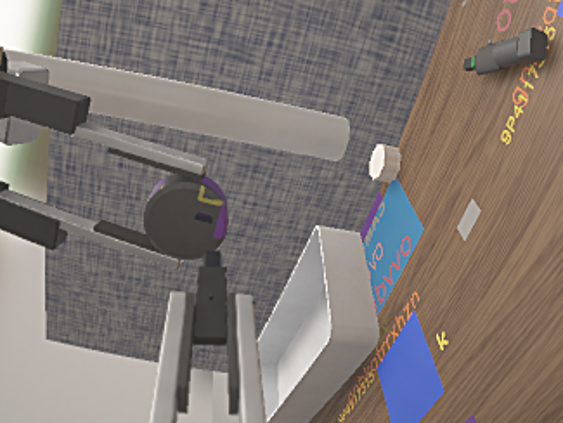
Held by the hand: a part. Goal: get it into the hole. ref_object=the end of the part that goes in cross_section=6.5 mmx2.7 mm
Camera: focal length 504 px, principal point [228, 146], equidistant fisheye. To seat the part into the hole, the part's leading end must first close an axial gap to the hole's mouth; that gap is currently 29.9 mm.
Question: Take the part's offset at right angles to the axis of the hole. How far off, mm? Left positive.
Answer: -4.3 mm
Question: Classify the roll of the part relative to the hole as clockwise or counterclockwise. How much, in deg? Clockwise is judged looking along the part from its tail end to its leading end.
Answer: Can't tell exactly from this view: somewhere between 8 deg clockwise and 20 deg counterclockwise. A closer look or another angle would help.
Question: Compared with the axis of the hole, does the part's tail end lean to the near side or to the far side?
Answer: far side
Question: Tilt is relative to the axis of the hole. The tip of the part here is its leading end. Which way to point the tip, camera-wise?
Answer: Away from the camera.
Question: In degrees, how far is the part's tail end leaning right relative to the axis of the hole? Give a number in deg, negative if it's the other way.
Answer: 0
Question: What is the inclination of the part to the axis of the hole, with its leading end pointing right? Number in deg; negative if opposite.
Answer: 0
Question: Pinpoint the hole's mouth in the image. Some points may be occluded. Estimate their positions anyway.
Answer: [203, 217]
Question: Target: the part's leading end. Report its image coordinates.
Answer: [213, 253]
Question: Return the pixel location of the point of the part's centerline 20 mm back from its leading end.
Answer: [212, 284]
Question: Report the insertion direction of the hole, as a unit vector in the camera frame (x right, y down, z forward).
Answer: [-0.02, -0.26, 0.97]
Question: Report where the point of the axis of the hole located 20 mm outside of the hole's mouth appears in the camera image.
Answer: [202, 238]
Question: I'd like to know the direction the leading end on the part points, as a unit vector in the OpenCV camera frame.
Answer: [-0.01, -0.30, 0.96]
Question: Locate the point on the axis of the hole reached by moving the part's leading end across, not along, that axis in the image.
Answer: [201, 250]
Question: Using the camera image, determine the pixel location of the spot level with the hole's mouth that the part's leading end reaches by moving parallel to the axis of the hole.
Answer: [214, 220]
